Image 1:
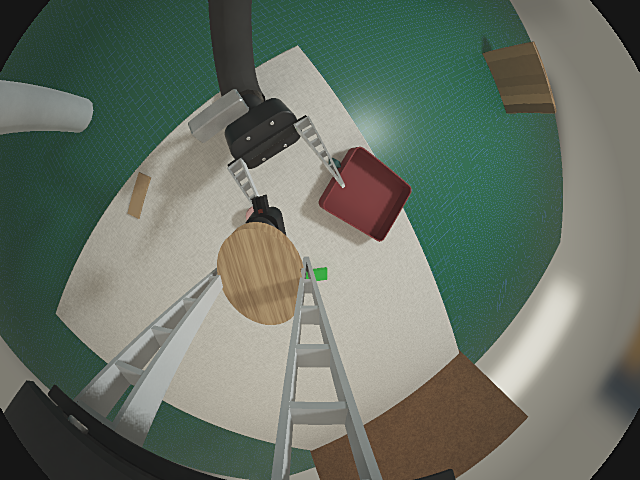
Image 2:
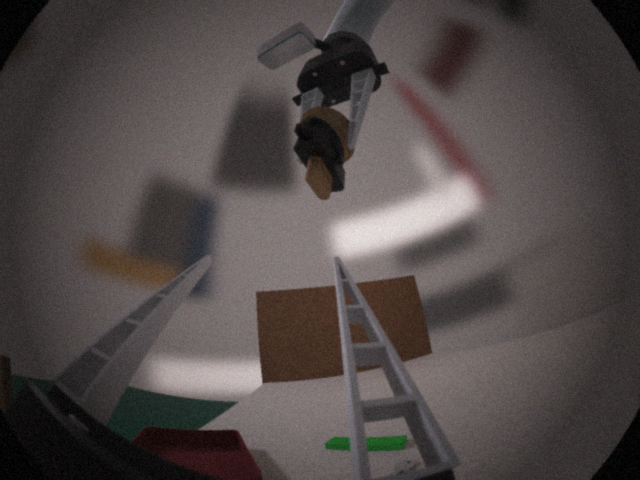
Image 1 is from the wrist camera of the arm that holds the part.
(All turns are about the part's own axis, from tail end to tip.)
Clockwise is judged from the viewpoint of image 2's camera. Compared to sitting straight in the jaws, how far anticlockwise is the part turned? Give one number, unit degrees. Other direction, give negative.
-8
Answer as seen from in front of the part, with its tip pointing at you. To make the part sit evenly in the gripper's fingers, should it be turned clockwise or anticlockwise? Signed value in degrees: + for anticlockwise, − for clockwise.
8
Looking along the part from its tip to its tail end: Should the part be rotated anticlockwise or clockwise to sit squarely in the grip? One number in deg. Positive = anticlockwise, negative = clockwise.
8
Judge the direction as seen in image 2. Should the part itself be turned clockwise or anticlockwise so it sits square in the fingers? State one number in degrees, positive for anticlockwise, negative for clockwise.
8
